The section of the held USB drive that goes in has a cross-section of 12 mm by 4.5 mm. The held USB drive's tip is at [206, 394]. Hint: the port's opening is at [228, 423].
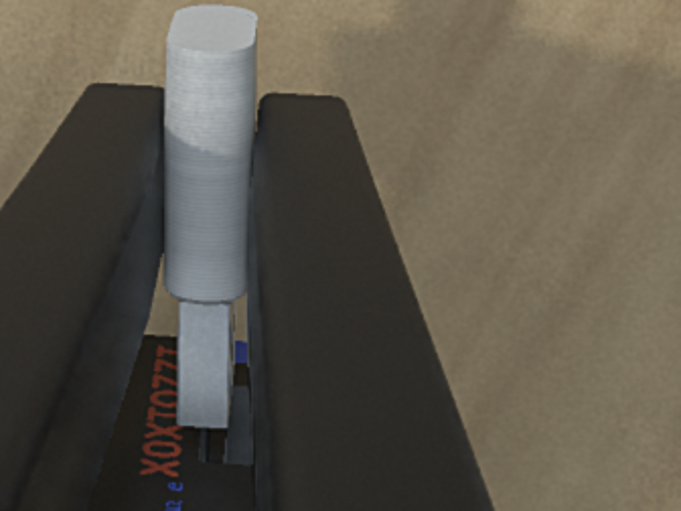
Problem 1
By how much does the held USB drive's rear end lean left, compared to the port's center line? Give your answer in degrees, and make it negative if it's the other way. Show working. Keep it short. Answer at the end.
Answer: Tip at [206, 394]
30 mm back along its center line: [212, 76]
If it were straight, that would be at [216, 82]
The difference has a component of 4.7 px left
At about 11.69 px/mm, that's 4.7 / 11.69 = 0.4 mm
Its rear end leans asin(0.4 / 30) = 1° that way, so its tip points right
Answer: 1
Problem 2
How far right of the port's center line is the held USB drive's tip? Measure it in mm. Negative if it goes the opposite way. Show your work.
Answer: Tip at [206, 394], port at [228, 423]
Gap along the axis ≈ 3.5 mm
Pushed straight in, it lands at [205, 428]
Its miss has a component of 22.9 px left
Scale that way ≈ 11.03 px/mm
Offset = 22.9 / 11.03 = 2.1 mm
Answer: -2.1
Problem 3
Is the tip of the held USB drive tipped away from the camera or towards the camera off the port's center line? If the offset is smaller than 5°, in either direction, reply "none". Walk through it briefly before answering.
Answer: If it were straight, the held USB drive would be seen about 58° from end-on
It's seen about 61° from end-on
Its rear end leans 61 - 58 = 3° away from the camera, so its tip points towards the camera
Answer: none
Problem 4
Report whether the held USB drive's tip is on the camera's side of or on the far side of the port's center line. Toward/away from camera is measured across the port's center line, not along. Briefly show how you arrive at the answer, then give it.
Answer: Tip at [206, 394], port at [228, 423]
Gap along the axis ≈ 3.5 mm
Pushed straight in, it lands at [205, 428]
Its miss has a component of 6.8 px towards the camera
Scale that way ≈ 6.3 px/mm
Offset = 6.8 / 6.3 = 1.1 mm
Answer: Camera's side
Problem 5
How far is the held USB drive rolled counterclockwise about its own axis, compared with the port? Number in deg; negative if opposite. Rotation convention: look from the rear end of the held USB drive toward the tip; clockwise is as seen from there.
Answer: -1
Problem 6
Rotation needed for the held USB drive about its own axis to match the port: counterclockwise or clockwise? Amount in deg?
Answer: 1° counterclockwise
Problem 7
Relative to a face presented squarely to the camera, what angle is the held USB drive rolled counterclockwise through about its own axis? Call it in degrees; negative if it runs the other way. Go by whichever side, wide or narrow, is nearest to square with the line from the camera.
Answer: -3
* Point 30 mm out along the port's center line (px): [239, 116]
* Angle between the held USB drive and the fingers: 93°
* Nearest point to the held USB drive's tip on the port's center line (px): [229, 389]
